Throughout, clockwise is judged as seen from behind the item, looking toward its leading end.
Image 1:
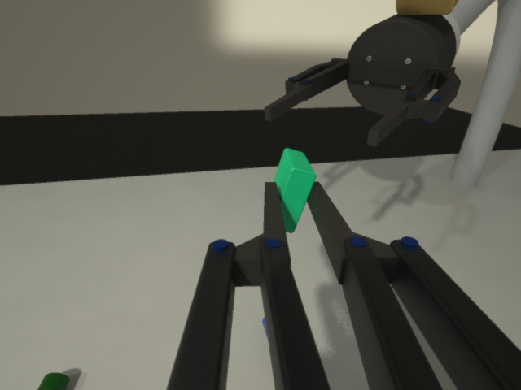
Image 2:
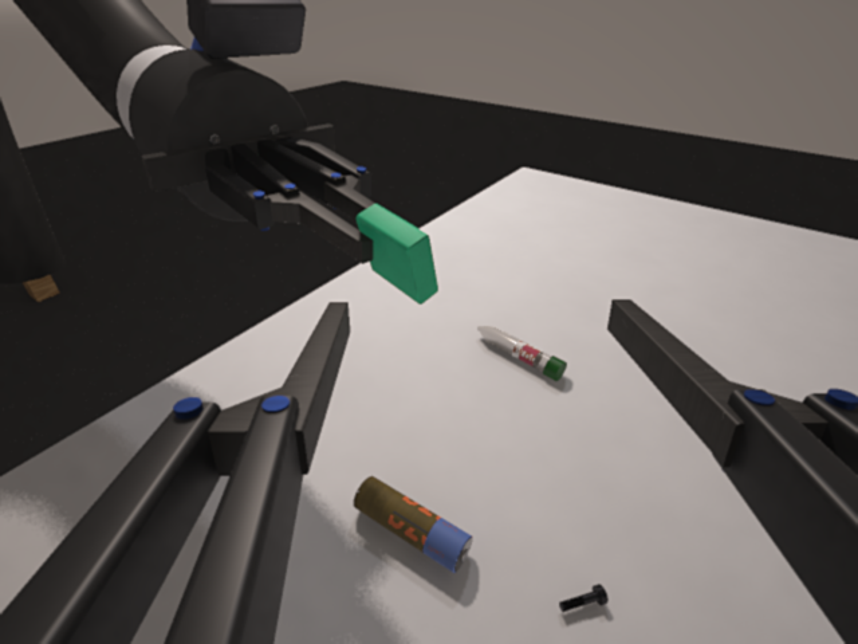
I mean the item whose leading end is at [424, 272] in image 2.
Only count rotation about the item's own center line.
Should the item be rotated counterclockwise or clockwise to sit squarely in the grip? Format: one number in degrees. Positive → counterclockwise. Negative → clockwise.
17
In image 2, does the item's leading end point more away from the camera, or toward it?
toward
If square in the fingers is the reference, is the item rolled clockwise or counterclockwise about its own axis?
clockwise
